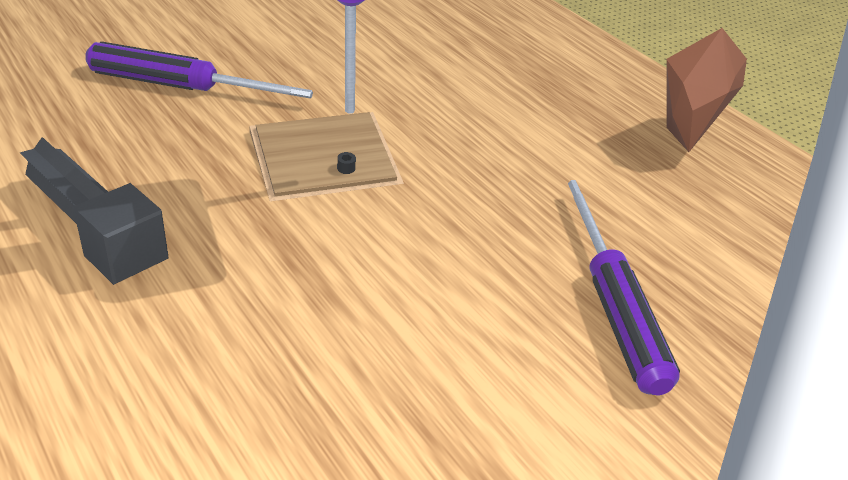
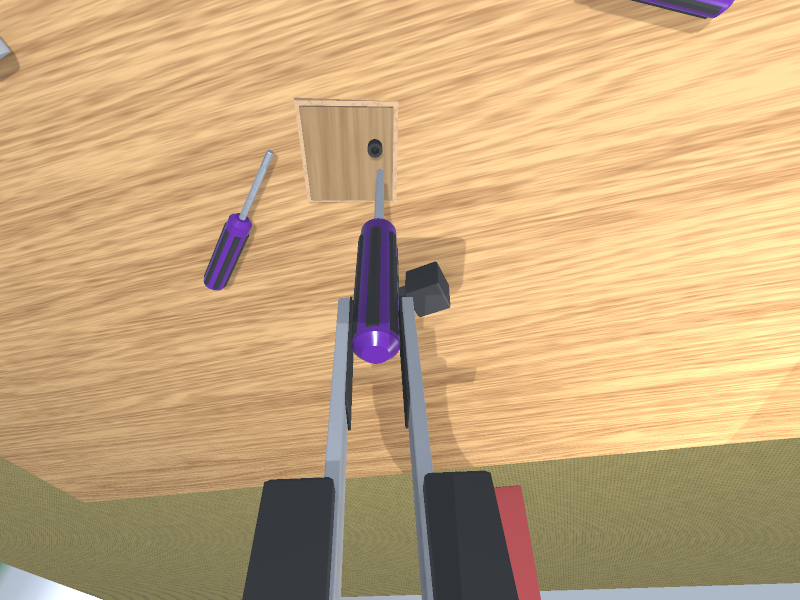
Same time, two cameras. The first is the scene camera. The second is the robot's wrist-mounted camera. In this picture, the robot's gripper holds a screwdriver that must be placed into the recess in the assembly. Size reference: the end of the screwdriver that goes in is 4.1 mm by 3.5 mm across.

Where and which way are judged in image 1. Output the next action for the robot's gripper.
Shift the screwdriver 1 mm left and 2 mm to the far side. Then slide it straight in.

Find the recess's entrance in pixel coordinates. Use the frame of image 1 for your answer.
(346, 157)

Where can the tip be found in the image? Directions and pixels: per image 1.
(350, 111)

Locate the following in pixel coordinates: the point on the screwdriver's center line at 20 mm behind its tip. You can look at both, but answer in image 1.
(350, 70)

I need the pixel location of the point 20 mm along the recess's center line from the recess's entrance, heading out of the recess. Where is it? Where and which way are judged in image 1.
(347, 120)

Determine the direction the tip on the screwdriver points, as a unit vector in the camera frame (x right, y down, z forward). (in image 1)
[-0.05, 0.74, 0.67]

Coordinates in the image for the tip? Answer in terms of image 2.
(380, 172)

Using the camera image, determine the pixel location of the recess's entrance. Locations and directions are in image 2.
(375, 150)

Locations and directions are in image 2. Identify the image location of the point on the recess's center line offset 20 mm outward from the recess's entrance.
(374, 166)

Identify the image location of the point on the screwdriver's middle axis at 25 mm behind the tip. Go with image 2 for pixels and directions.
(379, 197)

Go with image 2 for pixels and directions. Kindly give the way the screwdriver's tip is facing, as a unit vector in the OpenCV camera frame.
[-0.02, -0.69, 0.73]

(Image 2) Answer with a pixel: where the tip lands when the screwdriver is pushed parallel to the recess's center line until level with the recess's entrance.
(379, 150)

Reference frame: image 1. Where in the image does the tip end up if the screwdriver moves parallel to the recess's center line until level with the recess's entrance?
(348, 161)

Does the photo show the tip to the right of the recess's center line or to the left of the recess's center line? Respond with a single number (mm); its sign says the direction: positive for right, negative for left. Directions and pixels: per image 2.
3

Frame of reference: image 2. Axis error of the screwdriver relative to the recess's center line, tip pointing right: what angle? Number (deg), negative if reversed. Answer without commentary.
1
